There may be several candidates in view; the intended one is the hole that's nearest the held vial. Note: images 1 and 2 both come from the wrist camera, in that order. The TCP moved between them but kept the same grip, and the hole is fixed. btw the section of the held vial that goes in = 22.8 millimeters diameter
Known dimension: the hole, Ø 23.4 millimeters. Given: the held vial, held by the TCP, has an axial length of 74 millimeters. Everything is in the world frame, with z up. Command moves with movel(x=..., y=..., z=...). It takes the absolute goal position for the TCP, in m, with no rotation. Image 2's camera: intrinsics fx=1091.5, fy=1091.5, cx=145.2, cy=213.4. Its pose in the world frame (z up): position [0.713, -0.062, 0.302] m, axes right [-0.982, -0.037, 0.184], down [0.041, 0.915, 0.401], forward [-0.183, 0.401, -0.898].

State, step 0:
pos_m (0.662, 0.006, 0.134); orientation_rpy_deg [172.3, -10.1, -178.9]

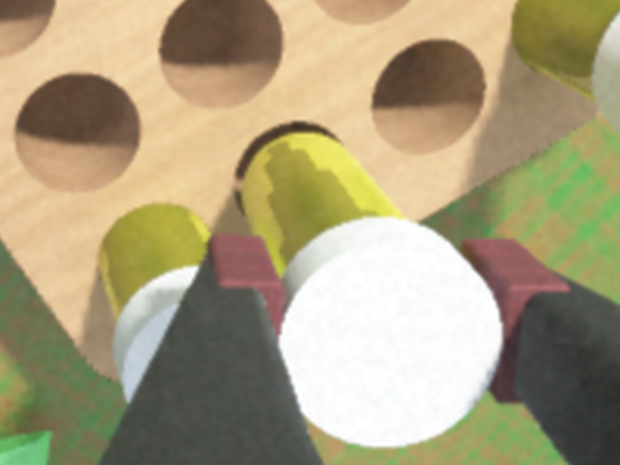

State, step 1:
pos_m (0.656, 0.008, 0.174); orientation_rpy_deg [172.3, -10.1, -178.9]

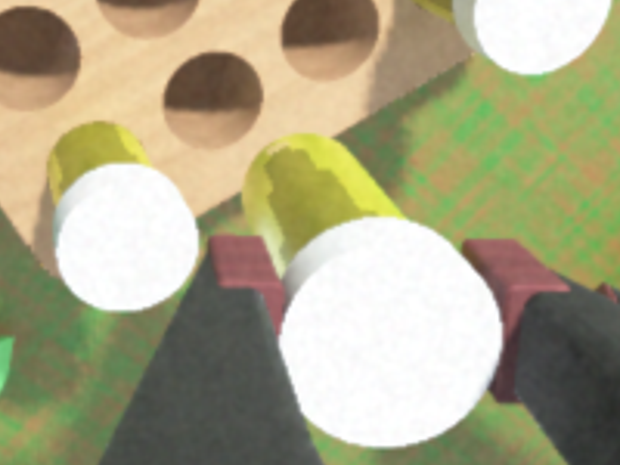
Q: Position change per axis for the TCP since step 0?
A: (-0.006, 0.002, 0.040)
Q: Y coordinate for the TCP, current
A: 0.008
